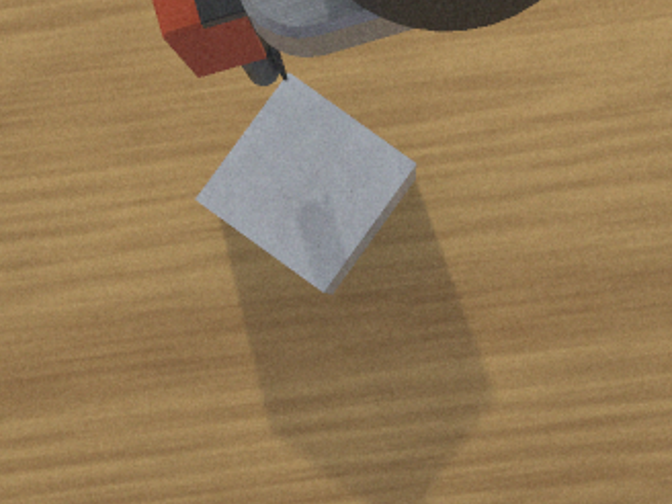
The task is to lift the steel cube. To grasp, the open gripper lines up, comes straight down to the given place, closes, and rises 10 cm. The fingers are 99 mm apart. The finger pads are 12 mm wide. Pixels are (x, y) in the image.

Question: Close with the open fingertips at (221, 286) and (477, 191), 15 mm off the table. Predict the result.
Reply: It slips out as the fingers close.
